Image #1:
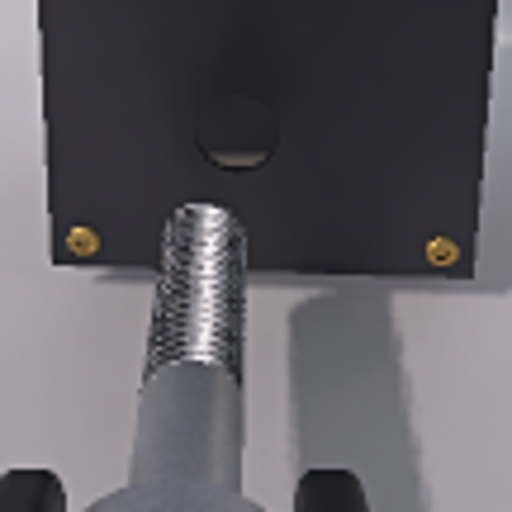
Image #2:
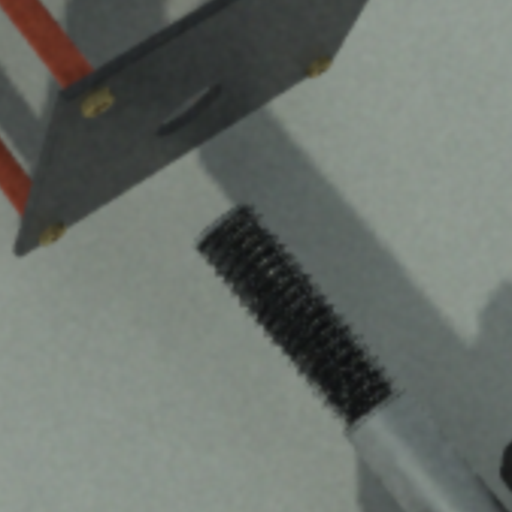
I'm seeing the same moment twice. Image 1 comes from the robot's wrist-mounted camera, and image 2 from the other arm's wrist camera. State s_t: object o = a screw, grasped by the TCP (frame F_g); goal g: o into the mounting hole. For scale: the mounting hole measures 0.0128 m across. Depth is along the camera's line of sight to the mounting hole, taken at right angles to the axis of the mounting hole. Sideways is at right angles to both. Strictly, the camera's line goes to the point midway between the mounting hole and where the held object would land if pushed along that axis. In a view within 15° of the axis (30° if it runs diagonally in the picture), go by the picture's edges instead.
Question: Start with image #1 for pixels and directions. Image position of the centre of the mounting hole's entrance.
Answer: (237, 134)
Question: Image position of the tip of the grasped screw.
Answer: (204, 237)
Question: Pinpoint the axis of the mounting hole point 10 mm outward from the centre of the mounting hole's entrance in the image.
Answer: (234, 164)
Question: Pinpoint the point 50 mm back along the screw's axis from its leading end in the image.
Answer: (184, 496)
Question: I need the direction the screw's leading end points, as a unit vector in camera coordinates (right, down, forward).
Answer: [0.02, -0.34, 0.94]
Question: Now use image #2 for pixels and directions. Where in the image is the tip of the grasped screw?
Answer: (220, 223)
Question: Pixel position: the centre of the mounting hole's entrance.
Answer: (189, 111)
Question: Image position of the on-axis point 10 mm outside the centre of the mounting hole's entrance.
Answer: (229, 161)
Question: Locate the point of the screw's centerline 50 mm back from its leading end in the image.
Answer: (440, 491)
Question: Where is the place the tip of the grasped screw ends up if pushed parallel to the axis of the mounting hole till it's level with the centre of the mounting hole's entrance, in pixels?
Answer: (159, 145)
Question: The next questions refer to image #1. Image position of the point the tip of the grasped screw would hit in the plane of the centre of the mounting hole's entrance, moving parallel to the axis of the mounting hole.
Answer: (211, 185)
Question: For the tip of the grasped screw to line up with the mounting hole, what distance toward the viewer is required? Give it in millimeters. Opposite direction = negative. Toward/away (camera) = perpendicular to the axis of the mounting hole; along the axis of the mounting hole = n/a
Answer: 9.1
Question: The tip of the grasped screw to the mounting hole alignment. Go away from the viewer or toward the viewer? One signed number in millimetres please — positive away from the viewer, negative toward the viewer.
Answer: -9.1
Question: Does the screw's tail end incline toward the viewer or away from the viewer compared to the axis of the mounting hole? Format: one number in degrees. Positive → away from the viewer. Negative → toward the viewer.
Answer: 0
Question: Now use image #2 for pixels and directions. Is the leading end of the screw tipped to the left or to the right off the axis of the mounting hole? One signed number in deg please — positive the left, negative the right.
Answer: 1
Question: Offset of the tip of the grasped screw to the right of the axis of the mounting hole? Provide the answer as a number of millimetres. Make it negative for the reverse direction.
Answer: -7.0
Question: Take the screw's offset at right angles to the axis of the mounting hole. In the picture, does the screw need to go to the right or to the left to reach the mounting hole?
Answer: It needs to go to the right.
